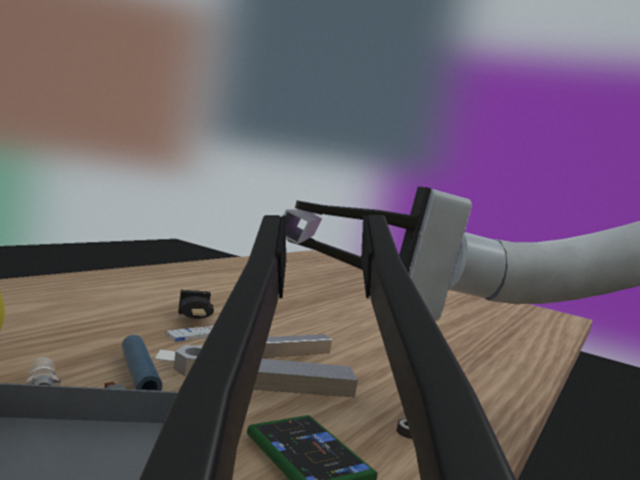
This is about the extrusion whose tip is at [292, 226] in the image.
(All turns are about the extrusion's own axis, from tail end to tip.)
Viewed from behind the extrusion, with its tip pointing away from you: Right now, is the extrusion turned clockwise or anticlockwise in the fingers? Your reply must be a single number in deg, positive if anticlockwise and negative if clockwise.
12

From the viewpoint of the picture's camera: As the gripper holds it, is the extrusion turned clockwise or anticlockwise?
clockwise

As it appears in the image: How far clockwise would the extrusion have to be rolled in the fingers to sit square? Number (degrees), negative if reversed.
-12

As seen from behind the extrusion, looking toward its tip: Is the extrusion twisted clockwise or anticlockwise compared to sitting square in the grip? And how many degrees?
anticlockwise, 12°
